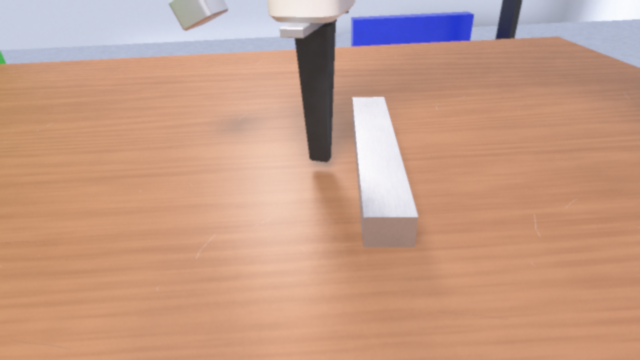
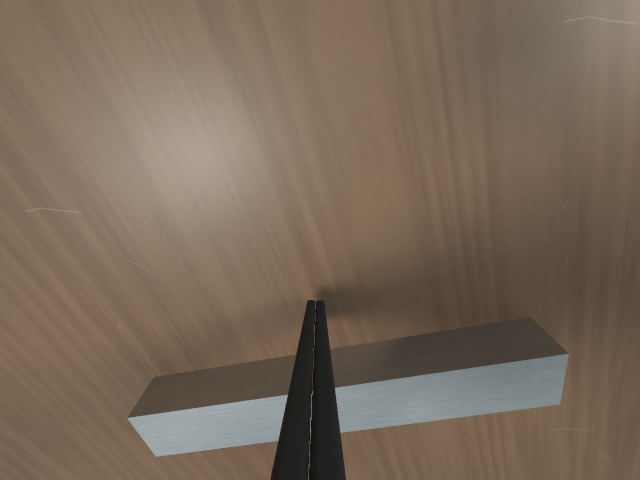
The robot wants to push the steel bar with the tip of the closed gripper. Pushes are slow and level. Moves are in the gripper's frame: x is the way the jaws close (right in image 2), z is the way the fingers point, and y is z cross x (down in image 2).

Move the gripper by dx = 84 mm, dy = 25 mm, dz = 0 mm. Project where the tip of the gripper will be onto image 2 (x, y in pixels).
(473, 358)

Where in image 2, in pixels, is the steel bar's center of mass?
(336, 389)

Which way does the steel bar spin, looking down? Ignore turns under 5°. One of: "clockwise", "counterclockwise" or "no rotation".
clockwise
